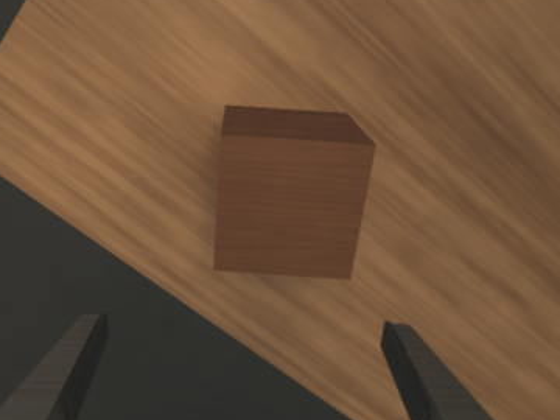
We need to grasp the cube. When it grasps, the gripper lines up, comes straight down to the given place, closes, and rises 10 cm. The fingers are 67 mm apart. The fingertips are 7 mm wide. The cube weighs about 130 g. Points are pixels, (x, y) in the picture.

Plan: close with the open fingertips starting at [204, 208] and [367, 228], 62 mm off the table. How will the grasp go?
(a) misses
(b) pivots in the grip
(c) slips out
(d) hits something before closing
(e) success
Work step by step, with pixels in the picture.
Way in: clear.
Between the pads: nothing. They close 2 mm short of it.
Answer: a
